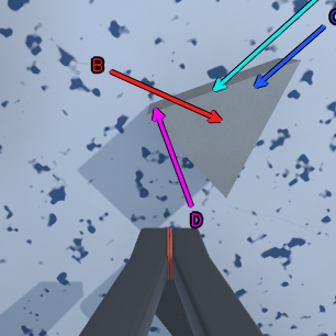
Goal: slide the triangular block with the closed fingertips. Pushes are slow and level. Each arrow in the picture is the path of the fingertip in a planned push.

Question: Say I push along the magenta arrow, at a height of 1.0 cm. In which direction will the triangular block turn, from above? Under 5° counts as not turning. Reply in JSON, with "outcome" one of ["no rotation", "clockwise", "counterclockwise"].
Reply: {"outcome": "clockwise"}
